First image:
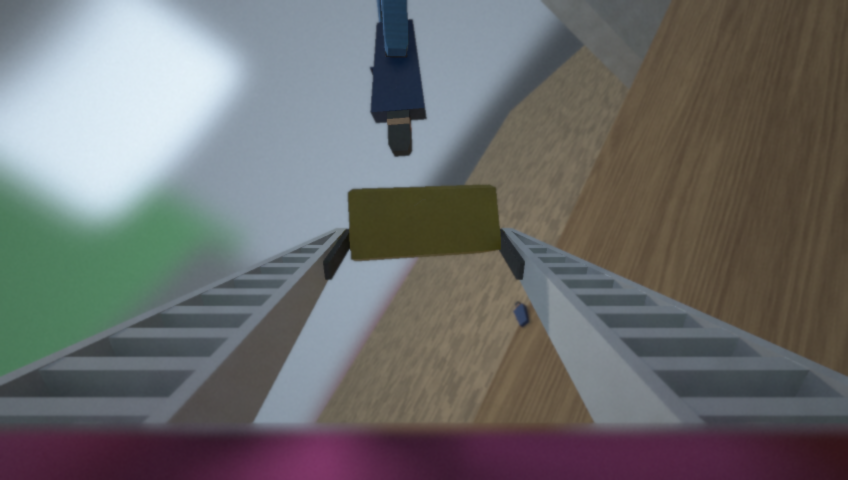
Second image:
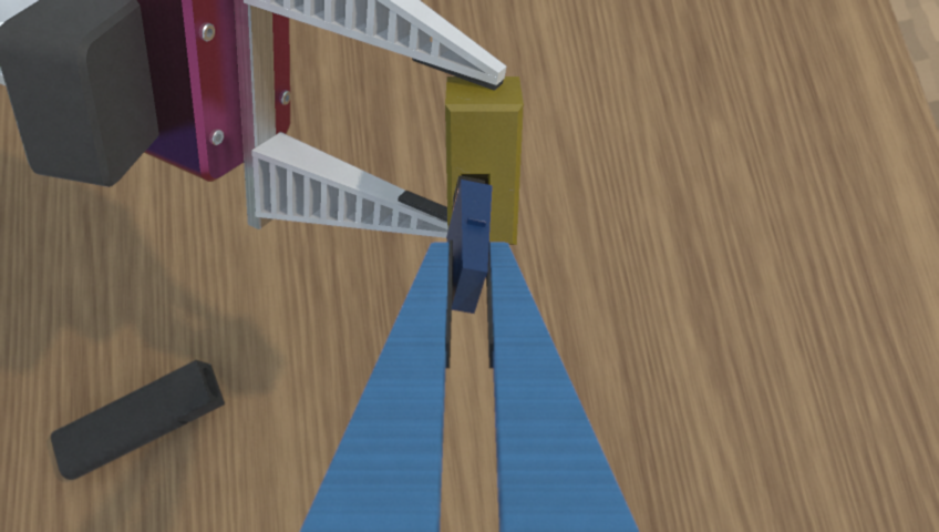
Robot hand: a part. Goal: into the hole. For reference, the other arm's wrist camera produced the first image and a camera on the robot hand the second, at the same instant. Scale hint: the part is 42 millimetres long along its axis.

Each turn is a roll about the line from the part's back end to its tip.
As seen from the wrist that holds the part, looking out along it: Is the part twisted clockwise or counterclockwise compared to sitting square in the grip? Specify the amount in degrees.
13° clockwise
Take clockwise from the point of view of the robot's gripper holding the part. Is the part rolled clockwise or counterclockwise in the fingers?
clockwise
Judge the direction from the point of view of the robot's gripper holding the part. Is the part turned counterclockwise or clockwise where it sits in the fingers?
clockwise
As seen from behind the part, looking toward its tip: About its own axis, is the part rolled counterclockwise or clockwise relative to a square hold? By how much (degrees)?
13° clockwise
